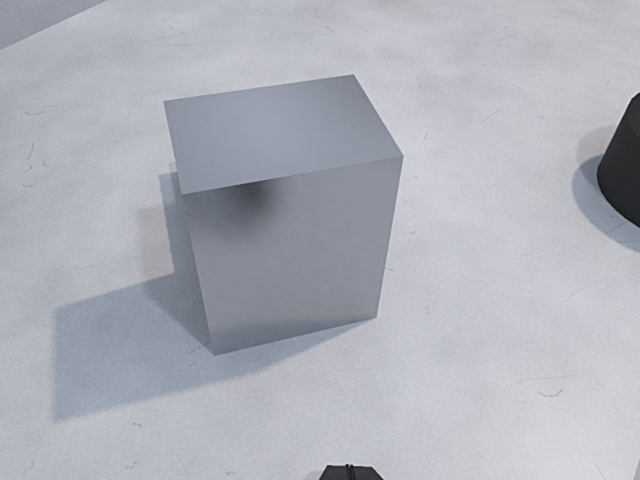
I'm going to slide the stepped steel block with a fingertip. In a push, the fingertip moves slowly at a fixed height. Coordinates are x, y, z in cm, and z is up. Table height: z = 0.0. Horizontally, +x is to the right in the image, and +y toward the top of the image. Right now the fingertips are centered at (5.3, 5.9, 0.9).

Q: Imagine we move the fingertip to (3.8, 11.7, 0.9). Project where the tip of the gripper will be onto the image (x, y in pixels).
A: (296, 294)

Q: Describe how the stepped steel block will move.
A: It slides along with almost no turn.

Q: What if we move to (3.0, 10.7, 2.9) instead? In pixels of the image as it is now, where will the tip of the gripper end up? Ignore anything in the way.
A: (266, 277)

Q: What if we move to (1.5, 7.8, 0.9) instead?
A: (209, 406)

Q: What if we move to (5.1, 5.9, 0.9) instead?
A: (339, 475)
